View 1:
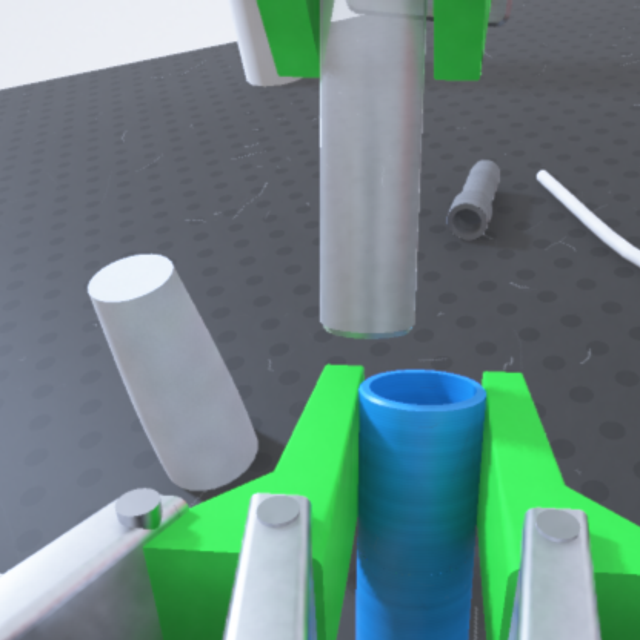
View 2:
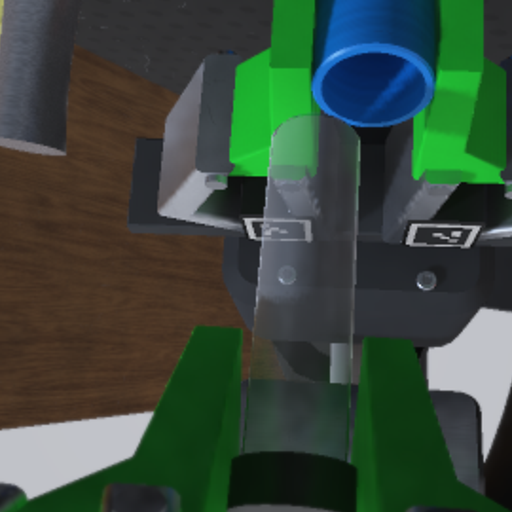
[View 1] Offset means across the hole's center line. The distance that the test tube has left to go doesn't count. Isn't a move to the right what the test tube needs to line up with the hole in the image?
Yes
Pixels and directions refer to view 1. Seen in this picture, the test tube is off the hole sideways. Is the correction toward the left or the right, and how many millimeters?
Toward the right, 8.5 mm
